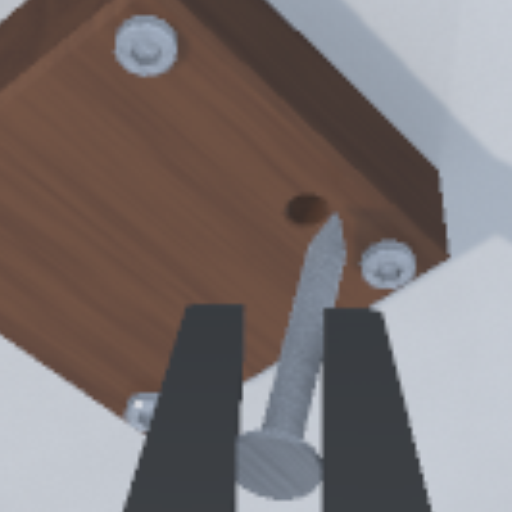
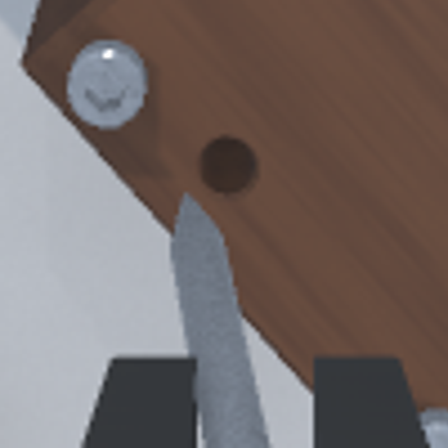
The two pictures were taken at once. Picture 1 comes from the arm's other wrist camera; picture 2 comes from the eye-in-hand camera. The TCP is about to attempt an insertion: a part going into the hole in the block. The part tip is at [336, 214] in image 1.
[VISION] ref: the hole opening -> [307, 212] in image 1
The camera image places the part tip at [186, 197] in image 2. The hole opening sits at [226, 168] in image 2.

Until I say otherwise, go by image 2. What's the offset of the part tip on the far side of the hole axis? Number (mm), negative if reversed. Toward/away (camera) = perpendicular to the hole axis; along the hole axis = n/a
2

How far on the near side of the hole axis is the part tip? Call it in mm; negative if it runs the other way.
-2
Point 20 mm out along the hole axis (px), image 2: [214, 335]
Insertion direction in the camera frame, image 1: [-0.01, -0.73, 0.69]
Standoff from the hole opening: 2 mm
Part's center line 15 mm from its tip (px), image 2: [211, 319]

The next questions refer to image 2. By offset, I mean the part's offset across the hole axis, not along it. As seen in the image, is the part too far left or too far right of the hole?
Too far left

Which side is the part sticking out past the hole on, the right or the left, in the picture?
left
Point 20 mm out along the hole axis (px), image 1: [310, 332]
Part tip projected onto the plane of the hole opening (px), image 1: [335, 204]
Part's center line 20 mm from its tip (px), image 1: [306, 334]

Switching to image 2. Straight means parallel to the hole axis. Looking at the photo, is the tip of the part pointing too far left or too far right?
It's pointing too far left.

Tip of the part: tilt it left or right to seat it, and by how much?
Right by 10.8°
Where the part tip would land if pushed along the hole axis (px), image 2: [188, 183]
